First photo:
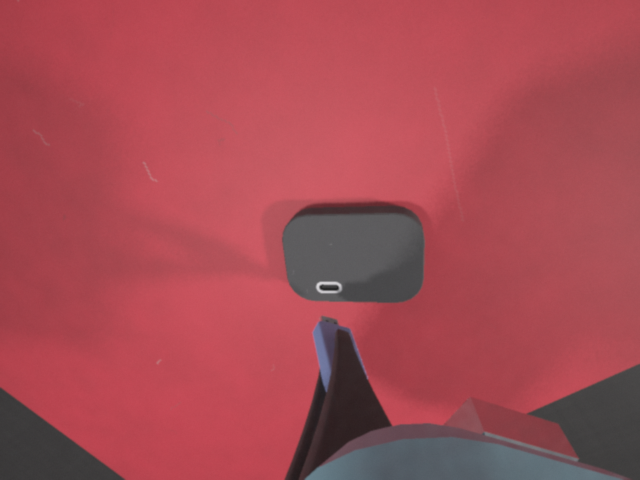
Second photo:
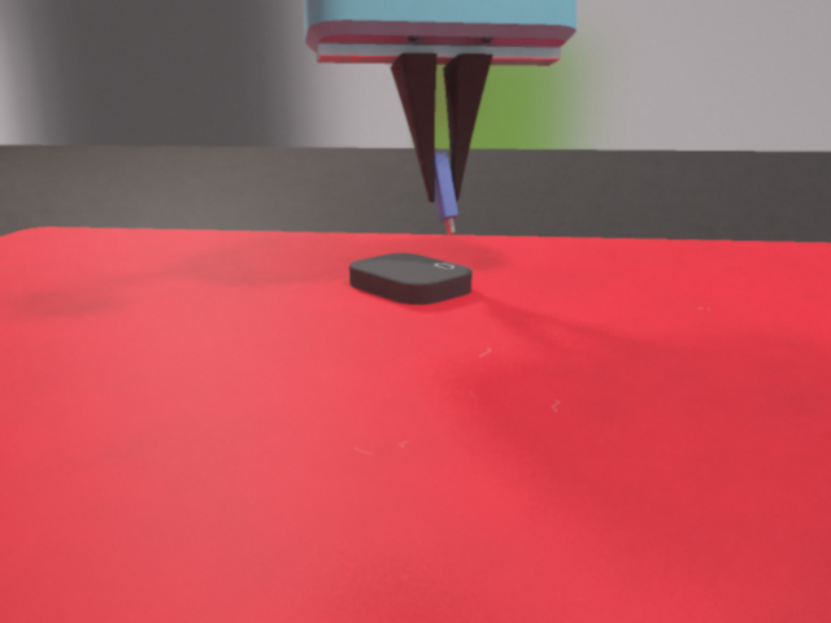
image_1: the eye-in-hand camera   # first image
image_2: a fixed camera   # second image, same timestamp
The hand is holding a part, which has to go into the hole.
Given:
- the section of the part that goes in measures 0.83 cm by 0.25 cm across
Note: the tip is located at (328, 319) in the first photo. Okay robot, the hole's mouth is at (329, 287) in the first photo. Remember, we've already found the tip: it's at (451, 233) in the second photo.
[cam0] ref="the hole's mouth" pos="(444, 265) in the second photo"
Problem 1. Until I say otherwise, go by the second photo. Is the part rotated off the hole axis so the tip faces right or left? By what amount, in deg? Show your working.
Tip at (451, 233)
30 mm back along its center line: (440, 172)
If it were straight, that would be at (451, 170)
The difference has a component of 10.7 px left
At about 2.1 px/mm, that's 10.7 / 2.1 = 5.1 mm
Its rear end leans asin(5.1 / 30) = 10° that way, so its tip points right
So: 10° right
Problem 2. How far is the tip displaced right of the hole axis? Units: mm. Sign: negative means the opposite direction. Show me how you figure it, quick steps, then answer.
Tip at (451, 233), hole at (444, 265)
Gap along the axis ≈ 14.7 mm
Pushed straight in, it lands at (451, 263)
Its miss has a component of 7.2 px right
Scale that way ≈ 2.07 px/mm
Offset = 7.2 / 2.07 = 3.5 mm
So: +3.5
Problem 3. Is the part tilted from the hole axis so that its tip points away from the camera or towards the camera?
Towards
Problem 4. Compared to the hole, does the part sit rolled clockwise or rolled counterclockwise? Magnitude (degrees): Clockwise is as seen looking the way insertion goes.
29° clockwise
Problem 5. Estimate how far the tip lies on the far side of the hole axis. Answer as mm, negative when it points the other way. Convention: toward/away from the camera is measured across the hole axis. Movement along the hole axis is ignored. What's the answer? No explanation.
+5.6
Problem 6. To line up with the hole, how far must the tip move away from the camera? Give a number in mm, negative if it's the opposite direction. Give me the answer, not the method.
-5.6
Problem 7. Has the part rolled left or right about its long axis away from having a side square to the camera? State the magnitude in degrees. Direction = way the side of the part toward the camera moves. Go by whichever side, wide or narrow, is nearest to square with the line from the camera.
Hard to tell from this view: probably between 18° left and 18° right. A closer look or another angle would help.
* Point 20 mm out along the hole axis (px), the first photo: (320, 313)
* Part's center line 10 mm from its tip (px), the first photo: (333, 335)
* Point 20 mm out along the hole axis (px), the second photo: (444, 224)
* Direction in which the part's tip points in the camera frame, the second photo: [0.18, 0.98, -0.01]
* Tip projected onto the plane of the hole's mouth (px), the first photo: (334, 300)
